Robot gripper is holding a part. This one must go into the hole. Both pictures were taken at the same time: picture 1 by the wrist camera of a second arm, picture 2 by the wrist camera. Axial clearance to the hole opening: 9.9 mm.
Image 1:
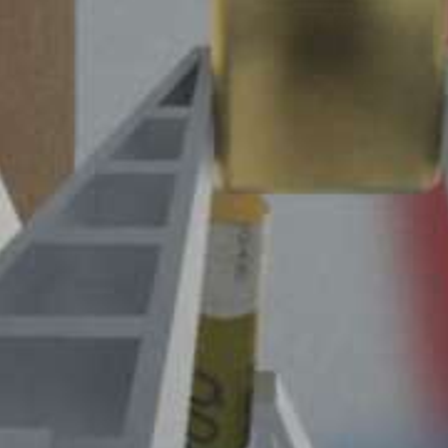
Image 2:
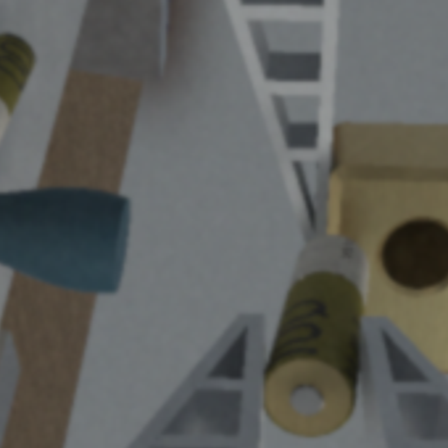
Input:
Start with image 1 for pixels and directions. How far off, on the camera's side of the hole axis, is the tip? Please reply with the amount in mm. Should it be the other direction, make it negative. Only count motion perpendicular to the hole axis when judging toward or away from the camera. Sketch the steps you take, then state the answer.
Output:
Image 1: tip at (229,204), hole at (333,149)
Image 2: tip at (332,268), hole at (419,257)
Let g be the gap along the axis, d the offset away from image 1's camera, and s the offset to the right in image 1
s ≈ -18.0 mm
In image 1 it looks 10.1 mm out along the axis: 0.9 g - 0.43 d - 0.03 s = 10.1
In image 2 it looks -1.8 mm out along the axis: 0.42 g + 0.87 d + 0.26 s = -1.8
Solving: g = 9.9 mm, d = -1.5 mm
Answer: 1.5
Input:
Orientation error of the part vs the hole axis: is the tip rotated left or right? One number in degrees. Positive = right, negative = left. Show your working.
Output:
Tip at (229,204)
50 mm back along its center line: (213,437)
If it were straight, that would be at (235,431)
The difference has a component of 21.2 px left
At about 5.16 px/mm, that's 21.2 / 5.16 = 4.1 mm
Its back end leans asin(4.1 / 50) = 5° that way, so its tip points right
Answer: 5
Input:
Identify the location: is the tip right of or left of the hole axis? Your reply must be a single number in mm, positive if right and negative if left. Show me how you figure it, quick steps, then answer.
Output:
Tip at (229,204), hole at (333,149)
Gap along the axis ≈ 9.9 mm
Pushed straight in, it lands at (228,152)
Its miss has a component of 105.2 px left
Scale that way ≈ 5.83 px/mm
Offset = 105.2 / 5.83 = 18.0 mm
Answer: -18.0
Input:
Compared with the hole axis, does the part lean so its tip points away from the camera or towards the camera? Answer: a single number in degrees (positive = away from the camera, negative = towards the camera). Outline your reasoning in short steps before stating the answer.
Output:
Tip at (229,204)
50 mm back along its center line: (213,437)
If it were straight, that would be at (235,431)
The difference has a component of 6.5 px towards the camera
At about 3.83 px/mm, that's 6.5 / 3.83 = 1.7 mm
Its back end leans asin(1.7 / 50) = 2° that way, so its tip points away from the camera
Answer: 2
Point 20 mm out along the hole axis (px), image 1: (331,249)
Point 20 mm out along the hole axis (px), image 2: (429,301)
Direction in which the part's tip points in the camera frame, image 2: [0.15, -0.45, 0.88]
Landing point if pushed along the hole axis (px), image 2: (332,247)
